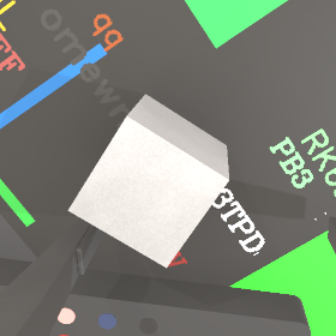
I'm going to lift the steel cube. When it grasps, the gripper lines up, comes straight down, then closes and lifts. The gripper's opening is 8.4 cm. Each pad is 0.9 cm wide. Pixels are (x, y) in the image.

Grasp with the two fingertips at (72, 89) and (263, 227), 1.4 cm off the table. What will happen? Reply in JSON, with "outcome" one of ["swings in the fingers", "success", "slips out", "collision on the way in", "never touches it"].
{"outcome": "success"}
